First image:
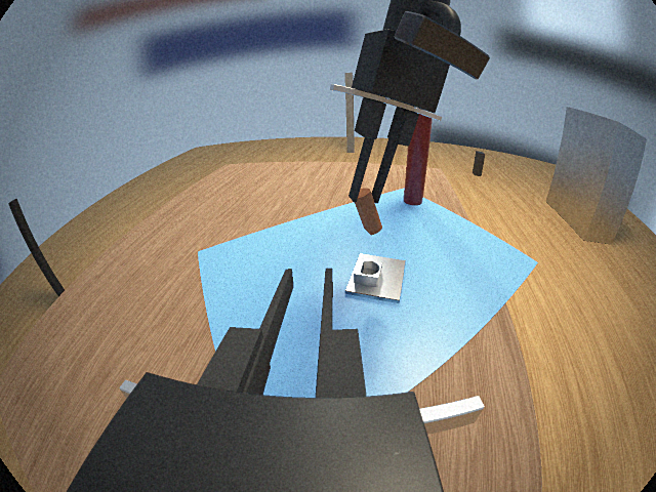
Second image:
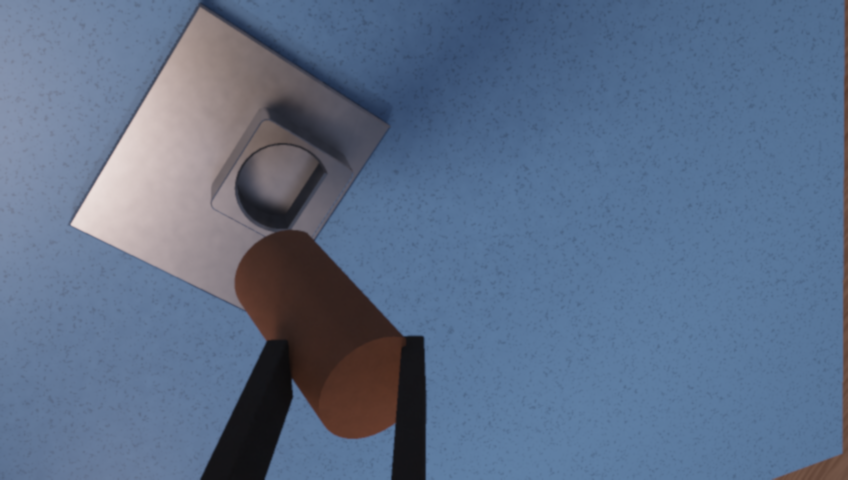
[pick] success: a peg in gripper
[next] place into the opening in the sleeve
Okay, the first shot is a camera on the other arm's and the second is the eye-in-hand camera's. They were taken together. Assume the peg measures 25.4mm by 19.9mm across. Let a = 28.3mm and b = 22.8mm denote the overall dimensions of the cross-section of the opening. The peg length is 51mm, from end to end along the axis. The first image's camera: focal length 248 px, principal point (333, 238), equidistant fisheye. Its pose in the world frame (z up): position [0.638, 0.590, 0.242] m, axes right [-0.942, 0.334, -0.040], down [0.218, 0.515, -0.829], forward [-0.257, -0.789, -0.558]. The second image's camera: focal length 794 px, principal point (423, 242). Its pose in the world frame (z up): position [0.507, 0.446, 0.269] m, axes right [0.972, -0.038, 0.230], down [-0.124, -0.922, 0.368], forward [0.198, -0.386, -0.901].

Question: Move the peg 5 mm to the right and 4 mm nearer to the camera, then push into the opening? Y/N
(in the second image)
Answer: No. Tilt the peg's tail end 16 degrees to the left and 10 degrees nearer to the camera, pivoting on its tip. Turn it 37 degrees clockwise, as seen from its tail end. Then make that move, and guide it straight in.
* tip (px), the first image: (372, 229)
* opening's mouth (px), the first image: (368, 267)
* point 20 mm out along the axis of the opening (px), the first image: (369, 255)
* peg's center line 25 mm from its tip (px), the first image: (366, 212)
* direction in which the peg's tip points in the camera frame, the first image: [0.36, 0.79, 0.49]
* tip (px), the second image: (282, 274)
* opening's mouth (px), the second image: (283, 188)
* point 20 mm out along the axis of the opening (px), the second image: (287, 209)
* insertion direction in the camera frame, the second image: [-0.23, -0.37, 0.90]
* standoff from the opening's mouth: 58 mm
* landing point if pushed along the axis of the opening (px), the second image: (270, 201)
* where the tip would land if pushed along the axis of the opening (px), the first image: (370, 265)
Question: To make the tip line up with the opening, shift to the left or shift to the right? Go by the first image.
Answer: left
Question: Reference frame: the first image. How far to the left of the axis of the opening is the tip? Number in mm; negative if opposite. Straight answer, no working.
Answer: -2
